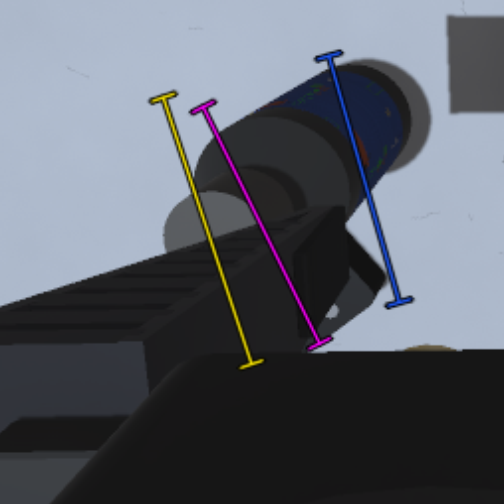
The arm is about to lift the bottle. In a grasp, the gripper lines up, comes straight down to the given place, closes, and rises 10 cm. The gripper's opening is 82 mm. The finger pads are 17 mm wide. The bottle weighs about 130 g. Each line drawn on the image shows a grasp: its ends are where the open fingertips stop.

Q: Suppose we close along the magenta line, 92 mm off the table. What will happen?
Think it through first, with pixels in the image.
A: Open fingertips: [203, 107] and [319, 343]
Way in: clear.
The fingers overlap it by 21 mm from their tips.
Width at the pads: 29 mm
Once gripped, the pads press on it about 20° from head-on.
Weight: about 130 g
Center of mass: [310, 157], 0 mm horizontally from the middle of where it's gripped
The pads can hold that.
Answer: It's held firmly, and lifts cleanly.
